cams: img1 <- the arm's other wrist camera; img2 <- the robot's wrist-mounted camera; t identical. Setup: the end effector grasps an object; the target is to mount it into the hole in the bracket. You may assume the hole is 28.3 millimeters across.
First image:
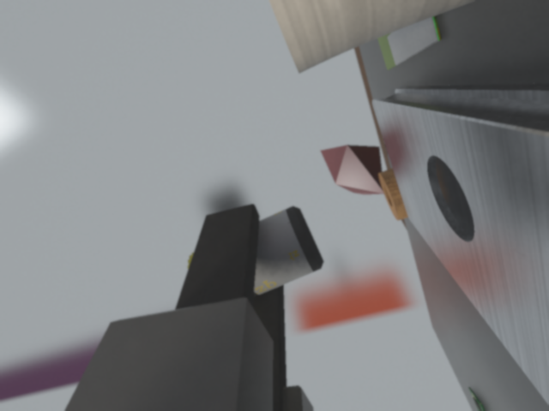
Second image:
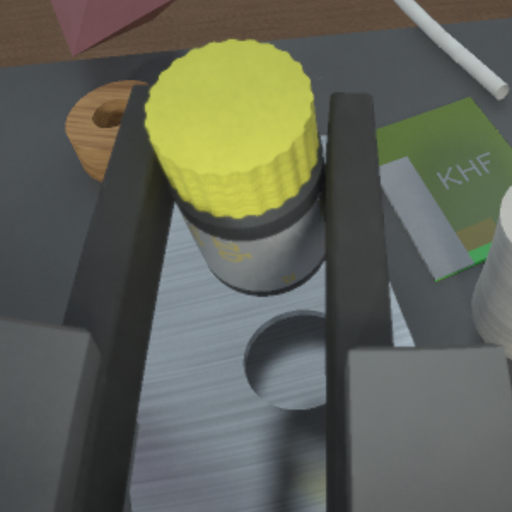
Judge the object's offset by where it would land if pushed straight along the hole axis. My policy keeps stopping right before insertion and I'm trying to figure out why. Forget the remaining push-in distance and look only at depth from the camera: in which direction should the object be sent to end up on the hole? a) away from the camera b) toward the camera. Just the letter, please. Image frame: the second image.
b
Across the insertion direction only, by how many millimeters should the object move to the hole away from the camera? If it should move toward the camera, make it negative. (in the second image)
-4.6 mm
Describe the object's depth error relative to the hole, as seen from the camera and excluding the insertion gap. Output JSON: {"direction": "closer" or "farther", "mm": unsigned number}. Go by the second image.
{"direction": "farther", "mm": 4.6}
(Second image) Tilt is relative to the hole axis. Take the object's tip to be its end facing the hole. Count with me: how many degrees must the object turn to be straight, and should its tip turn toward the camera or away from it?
11 degrees, toward the camera.
